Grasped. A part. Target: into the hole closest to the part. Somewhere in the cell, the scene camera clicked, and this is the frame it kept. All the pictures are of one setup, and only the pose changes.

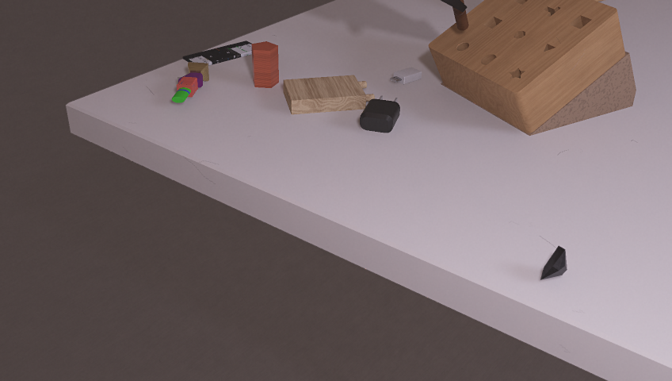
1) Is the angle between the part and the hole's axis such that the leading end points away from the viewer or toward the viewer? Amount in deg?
Away, 20°
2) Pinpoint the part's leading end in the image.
[462, 25]

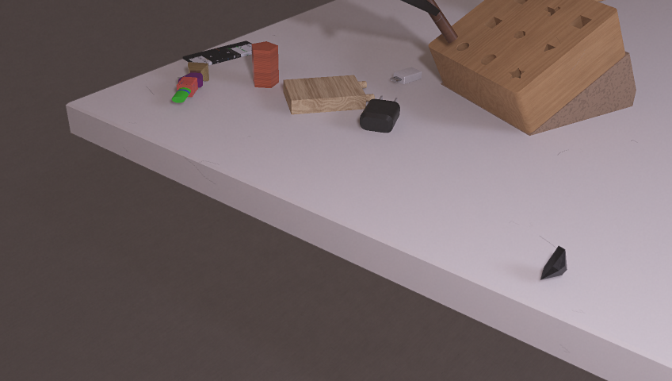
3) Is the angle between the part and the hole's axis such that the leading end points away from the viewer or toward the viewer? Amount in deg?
Toward, 16°
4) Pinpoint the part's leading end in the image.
[452, 39]

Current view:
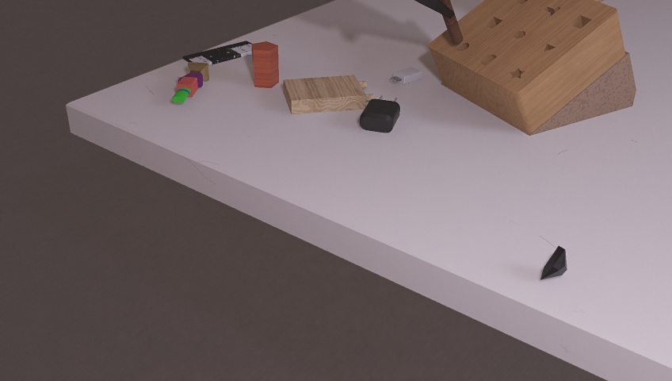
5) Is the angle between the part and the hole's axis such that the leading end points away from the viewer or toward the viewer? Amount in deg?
Away, 3°
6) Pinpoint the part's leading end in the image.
[457, 40]

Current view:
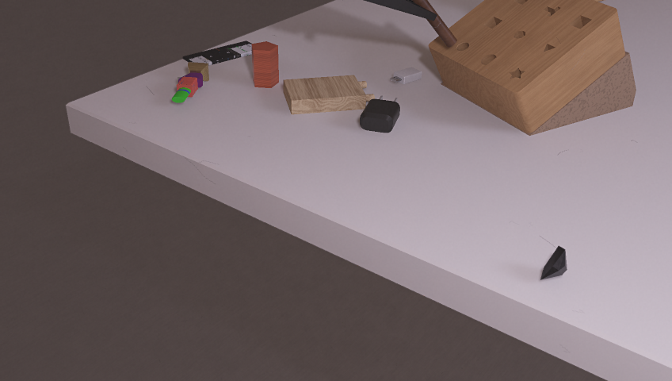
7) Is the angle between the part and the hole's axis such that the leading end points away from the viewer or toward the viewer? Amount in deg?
Toward, 10°
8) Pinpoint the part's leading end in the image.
[452, 43]

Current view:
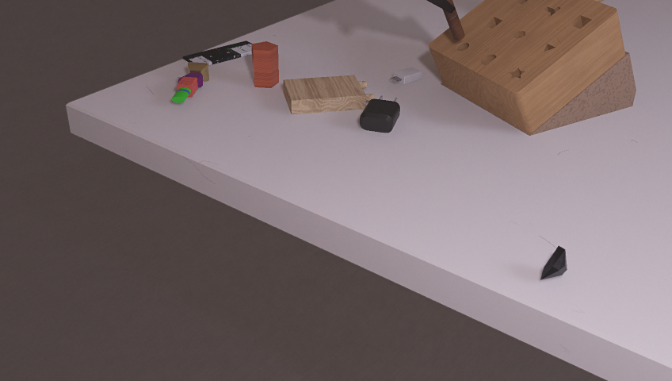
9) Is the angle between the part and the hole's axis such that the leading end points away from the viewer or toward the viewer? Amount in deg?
0°
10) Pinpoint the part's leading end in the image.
[459, 36]

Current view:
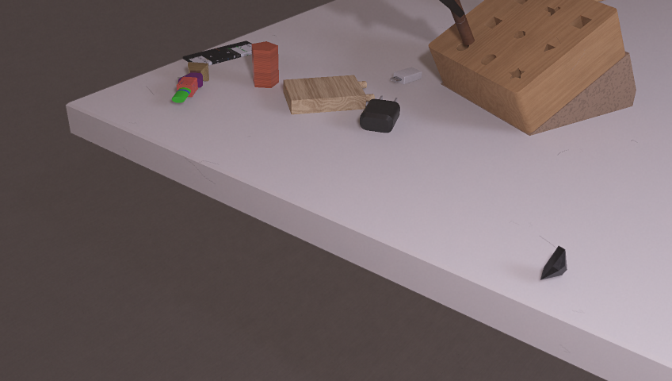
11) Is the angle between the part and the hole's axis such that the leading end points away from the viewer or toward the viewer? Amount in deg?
Toward, 5°
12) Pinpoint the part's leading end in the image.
[468, 41]
